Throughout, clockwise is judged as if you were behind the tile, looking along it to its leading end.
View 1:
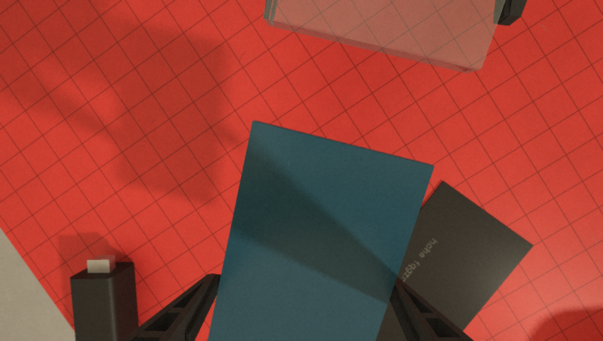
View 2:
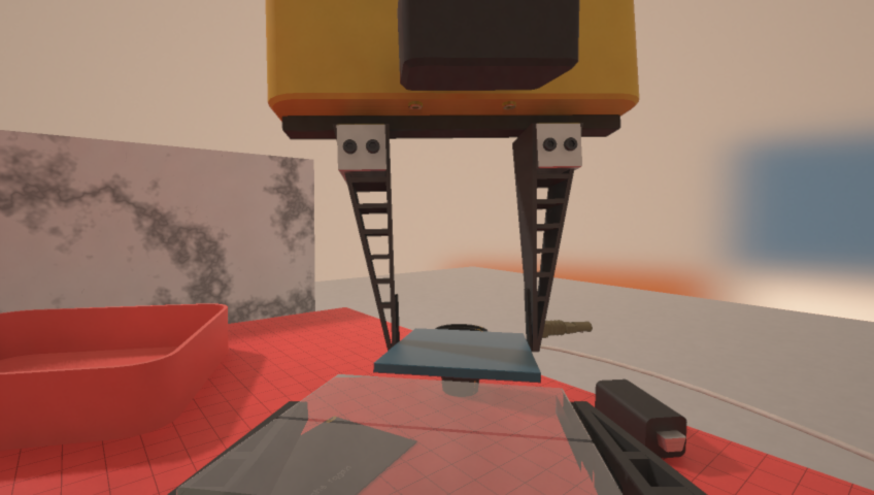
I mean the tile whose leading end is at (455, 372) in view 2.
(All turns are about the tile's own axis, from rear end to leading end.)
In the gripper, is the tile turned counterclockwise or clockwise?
Counterclockwise
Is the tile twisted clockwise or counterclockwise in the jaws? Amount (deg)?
Counterclockwise, 4 deg
